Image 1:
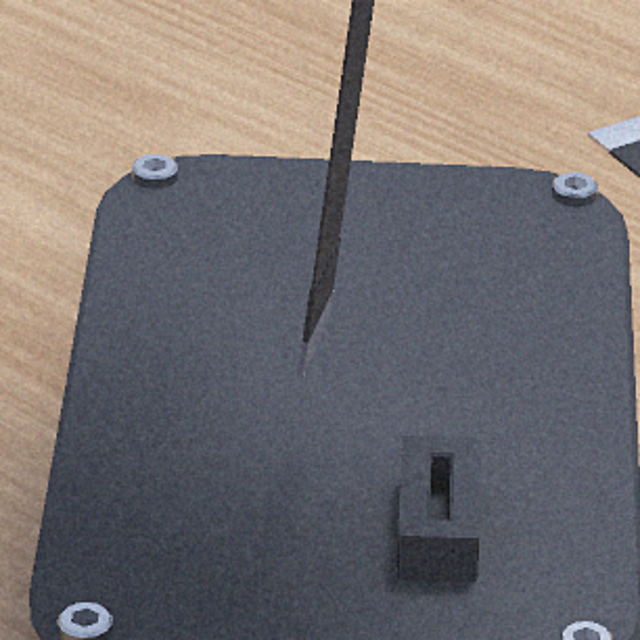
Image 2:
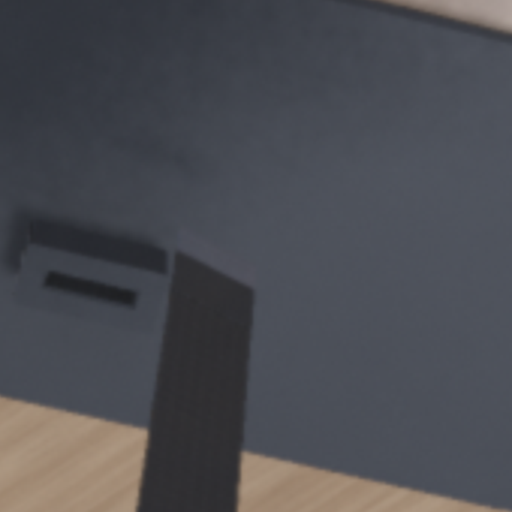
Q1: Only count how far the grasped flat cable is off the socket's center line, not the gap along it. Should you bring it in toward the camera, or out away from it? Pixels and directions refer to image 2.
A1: Out away from it
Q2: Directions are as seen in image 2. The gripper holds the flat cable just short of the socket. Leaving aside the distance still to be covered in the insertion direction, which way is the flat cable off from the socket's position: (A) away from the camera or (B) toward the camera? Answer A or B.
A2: B
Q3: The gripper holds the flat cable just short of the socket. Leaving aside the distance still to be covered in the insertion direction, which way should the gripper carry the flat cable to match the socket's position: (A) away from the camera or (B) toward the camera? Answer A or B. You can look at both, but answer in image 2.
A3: A
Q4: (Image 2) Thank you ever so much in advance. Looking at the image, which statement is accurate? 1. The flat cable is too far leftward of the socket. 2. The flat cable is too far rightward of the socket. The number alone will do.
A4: 2
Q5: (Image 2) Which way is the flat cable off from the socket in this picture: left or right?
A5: right
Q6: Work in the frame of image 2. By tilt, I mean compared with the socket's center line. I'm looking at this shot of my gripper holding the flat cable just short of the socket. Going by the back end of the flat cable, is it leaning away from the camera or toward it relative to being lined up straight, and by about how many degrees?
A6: Away from the camera, 4.2°
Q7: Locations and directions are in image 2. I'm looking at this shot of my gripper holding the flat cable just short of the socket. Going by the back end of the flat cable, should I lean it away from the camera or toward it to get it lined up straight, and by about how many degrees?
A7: Toward the camera, 4.2°
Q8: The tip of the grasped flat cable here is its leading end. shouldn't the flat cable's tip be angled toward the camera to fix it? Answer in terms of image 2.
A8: no
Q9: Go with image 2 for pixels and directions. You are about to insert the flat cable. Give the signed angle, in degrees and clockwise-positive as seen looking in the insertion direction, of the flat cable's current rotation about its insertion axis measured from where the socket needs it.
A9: +13.3°
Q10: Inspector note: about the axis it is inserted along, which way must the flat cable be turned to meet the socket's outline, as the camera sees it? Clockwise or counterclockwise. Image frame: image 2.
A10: counterclockwise
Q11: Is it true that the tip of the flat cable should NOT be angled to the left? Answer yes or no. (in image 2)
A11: no
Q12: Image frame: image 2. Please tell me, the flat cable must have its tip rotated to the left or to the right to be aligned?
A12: To the left.
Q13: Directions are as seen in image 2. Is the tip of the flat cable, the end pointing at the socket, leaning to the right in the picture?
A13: Yes
